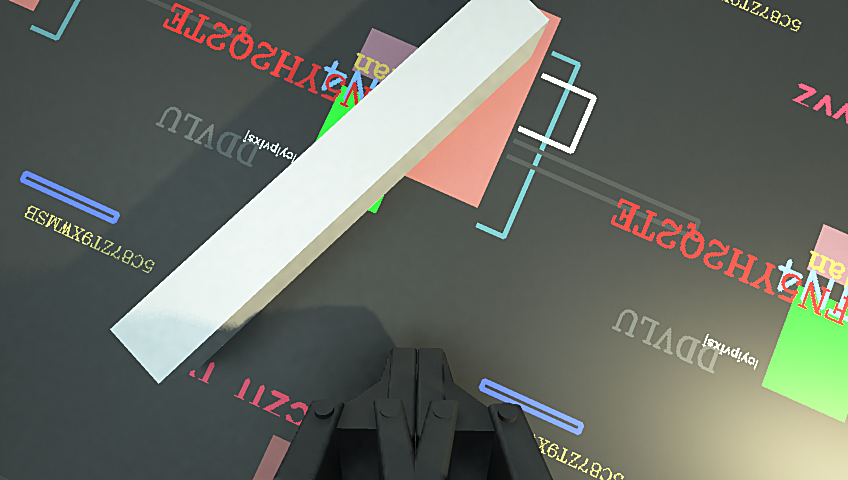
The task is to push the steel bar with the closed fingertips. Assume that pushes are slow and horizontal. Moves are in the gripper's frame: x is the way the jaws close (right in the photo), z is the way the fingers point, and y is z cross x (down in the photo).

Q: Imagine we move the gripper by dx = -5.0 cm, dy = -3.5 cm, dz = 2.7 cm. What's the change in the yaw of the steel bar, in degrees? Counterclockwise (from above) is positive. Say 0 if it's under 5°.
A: -24
